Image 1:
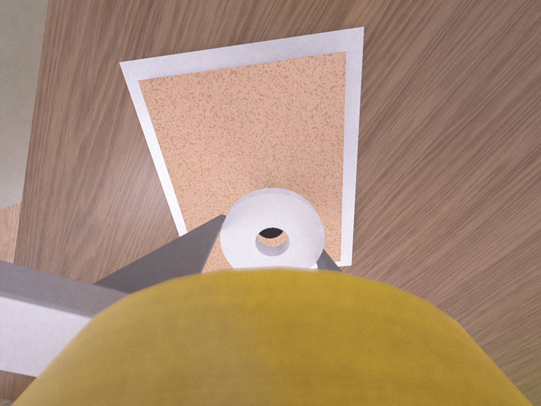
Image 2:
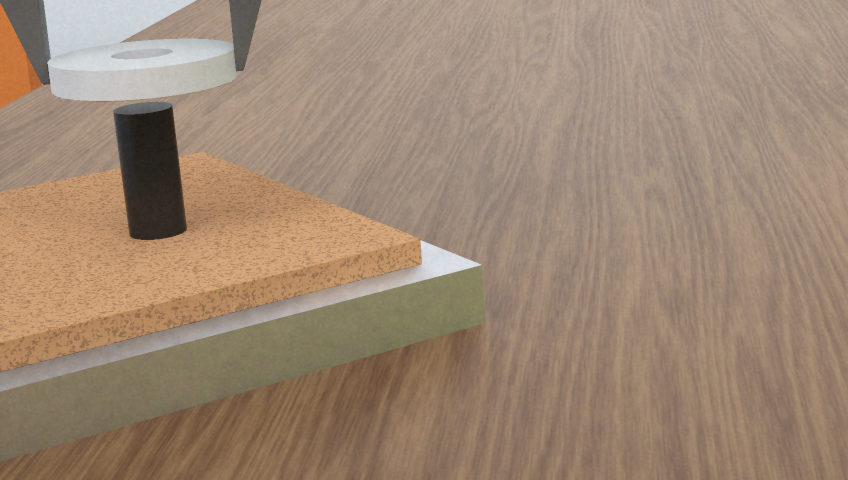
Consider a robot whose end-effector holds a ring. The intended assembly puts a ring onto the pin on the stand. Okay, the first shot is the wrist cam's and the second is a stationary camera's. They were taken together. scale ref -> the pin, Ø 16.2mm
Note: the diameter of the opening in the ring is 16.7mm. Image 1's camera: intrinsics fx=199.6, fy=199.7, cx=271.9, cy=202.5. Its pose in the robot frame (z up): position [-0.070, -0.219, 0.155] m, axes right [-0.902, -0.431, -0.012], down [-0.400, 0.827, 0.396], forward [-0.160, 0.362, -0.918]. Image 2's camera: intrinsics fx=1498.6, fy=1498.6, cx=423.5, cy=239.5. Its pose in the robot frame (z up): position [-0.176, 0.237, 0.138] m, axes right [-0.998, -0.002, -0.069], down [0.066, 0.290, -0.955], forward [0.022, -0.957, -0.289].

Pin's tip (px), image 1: x=269, y=226
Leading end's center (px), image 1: x=272, y=233
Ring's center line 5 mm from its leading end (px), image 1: x=272, y=238
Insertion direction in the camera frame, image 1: [0.01, -0.40, 0.92]
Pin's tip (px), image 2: x=142, y=107
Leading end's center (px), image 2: x=145, y=83
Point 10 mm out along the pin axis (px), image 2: x=138, y=72
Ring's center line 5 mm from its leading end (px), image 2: x=143, y=65
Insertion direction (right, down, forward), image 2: [0.07, 0.95, 0.29]
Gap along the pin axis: 6.7 mm
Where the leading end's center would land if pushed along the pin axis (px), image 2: x=148, y=107
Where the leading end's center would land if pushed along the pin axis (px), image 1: x=272, y=226
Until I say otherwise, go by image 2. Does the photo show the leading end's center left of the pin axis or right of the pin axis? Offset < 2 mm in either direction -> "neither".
neither
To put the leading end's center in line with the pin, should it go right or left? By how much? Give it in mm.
Left, 1.5 mm
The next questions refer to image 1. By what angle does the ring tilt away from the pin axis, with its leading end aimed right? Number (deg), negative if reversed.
-0.7
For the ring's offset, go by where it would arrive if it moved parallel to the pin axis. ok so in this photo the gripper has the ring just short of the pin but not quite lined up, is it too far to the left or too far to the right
too far to the right
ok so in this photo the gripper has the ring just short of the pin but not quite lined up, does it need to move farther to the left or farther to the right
farther to the left
